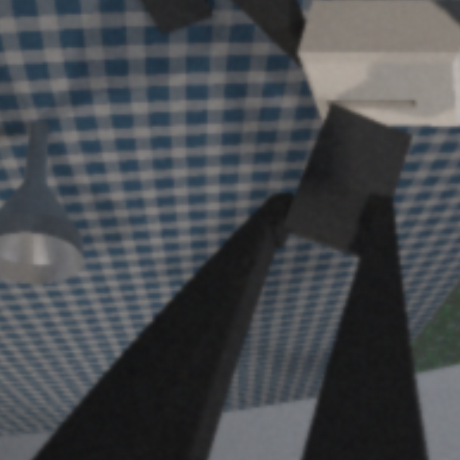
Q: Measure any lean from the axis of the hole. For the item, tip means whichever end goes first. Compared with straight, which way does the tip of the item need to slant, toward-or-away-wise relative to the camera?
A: Away from the camera
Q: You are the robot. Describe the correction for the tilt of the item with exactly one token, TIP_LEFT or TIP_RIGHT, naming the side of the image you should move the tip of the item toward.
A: TIP_LEFT
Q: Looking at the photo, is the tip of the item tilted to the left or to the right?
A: To the right.
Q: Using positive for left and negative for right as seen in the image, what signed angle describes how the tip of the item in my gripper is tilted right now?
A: -10°
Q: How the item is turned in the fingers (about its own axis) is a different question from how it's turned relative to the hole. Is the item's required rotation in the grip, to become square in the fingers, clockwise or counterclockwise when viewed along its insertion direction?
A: Counterclockwise
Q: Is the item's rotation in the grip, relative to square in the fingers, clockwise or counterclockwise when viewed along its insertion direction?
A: Clockwise
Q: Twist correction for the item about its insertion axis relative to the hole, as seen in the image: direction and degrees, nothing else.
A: counterclockwise 23°
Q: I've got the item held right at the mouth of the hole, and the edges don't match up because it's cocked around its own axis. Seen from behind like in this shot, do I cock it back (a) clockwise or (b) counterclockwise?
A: b
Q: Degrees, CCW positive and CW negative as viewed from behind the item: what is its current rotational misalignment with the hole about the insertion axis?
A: -23°
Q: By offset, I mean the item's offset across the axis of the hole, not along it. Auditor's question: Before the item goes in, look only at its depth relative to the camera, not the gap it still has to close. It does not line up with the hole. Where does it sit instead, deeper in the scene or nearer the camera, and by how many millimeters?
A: Deeper in the scene, 3 mm
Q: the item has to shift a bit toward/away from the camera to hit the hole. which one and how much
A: toward, 3 mm
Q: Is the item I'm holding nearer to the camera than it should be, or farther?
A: It's farther than it should be.
